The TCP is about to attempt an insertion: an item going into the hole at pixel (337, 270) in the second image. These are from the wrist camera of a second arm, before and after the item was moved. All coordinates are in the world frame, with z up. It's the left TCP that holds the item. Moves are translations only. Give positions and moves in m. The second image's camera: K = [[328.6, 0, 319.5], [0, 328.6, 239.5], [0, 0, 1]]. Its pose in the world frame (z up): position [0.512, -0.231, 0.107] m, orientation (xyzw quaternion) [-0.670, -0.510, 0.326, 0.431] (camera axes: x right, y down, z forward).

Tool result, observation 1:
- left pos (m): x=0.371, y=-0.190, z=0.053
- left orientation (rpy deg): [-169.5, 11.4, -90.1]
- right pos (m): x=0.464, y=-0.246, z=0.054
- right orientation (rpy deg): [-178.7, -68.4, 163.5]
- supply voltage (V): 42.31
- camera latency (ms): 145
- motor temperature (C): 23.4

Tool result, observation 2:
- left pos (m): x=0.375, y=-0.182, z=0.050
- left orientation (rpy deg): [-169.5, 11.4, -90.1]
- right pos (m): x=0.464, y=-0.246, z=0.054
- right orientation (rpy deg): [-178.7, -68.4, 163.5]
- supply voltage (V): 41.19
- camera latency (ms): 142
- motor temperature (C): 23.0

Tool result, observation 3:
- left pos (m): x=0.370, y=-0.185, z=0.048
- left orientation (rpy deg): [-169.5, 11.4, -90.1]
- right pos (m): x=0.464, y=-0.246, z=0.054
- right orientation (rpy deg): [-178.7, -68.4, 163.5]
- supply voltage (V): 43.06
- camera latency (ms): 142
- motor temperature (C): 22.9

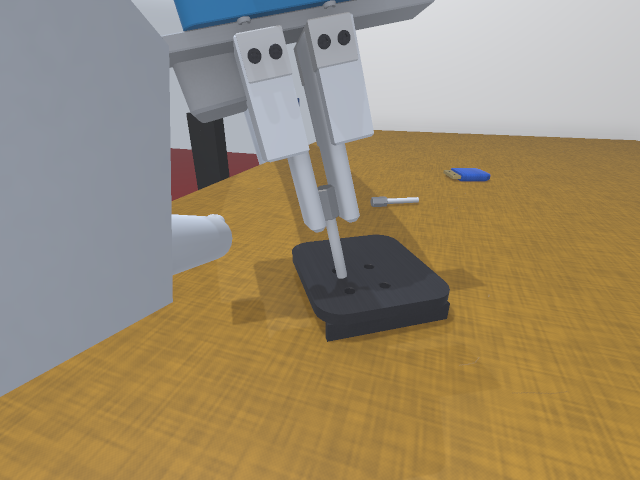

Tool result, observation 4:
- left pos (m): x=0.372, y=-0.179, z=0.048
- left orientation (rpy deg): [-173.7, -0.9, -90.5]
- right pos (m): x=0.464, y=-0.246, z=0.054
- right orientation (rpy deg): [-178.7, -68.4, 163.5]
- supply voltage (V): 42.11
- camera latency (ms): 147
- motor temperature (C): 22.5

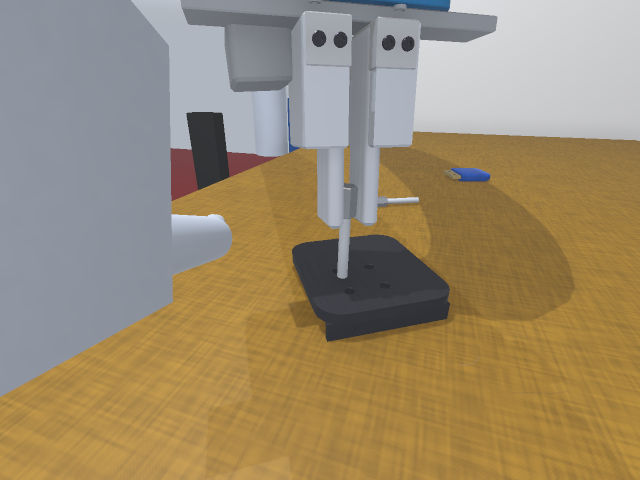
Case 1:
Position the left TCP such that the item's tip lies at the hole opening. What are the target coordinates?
x=0.363, y=-0.179, z=0.046
